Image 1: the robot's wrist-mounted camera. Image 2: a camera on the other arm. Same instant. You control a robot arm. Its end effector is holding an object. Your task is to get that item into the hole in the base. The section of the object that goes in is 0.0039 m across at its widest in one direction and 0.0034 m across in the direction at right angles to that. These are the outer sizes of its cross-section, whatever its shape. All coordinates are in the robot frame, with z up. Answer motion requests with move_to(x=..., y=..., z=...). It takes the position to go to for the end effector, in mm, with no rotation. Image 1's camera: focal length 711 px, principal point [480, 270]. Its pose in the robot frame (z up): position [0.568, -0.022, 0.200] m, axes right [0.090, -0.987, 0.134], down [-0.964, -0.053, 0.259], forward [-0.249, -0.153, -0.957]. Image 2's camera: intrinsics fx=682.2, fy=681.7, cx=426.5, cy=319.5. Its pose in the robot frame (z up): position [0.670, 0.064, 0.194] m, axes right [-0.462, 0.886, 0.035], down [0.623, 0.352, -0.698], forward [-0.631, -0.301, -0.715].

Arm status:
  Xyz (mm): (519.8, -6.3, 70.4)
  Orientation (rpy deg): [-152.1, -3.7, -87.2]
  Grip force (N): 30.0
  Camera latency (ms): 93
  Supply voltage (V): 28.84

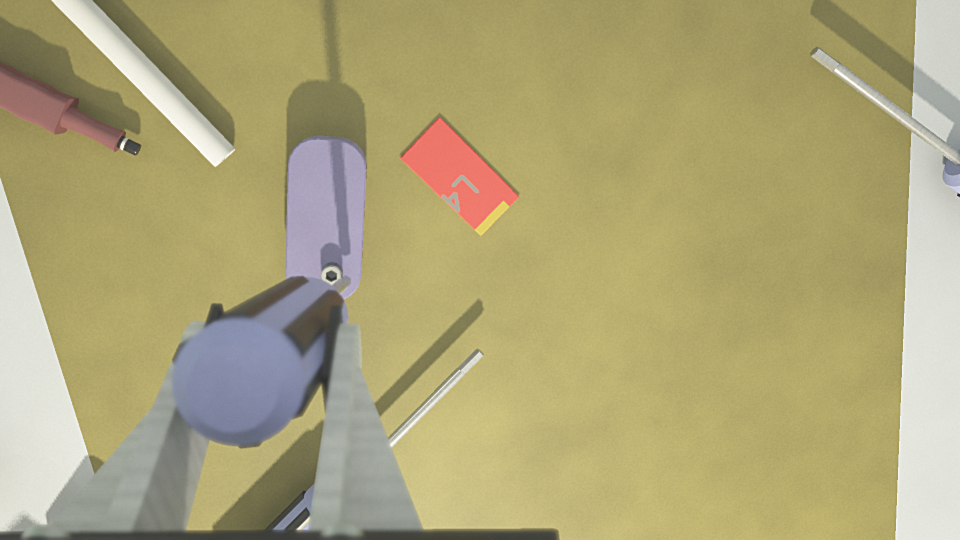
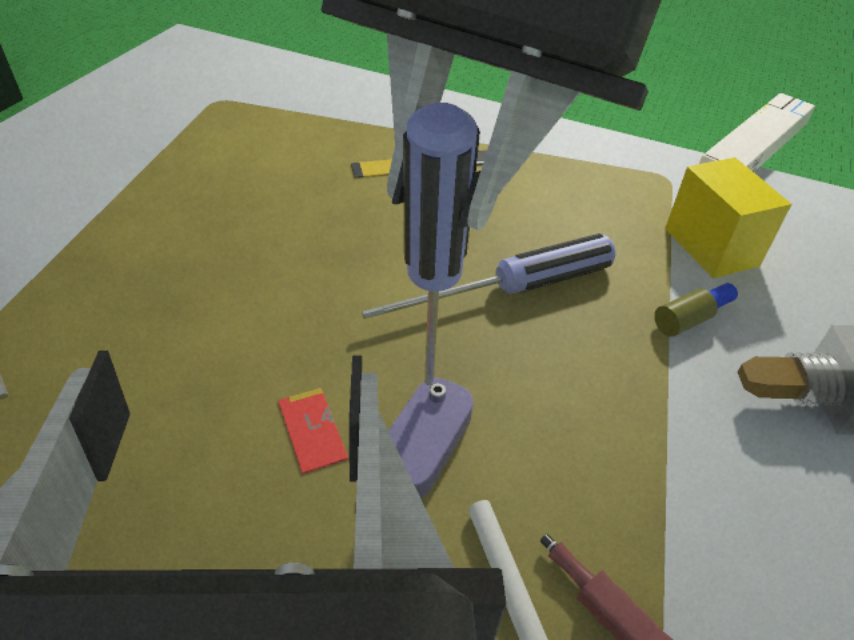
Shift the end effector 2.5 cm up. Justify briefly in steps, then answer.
Now at (519.8, -6.3, 70.4)
Move by (0.0, 0.0, 25.0)
x: 519.8 + 0.0 = 519.8
y: -6.3 + 0.0 = -6.3
z: 70.4 + 25.0 = 95.4
=> move_to(x=519.8, y=-6.3, z=95.4)
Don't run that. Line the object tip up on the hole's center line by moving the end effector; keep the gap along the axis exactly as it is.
move_to(x=520.9, y=-1.4, z=70.4)
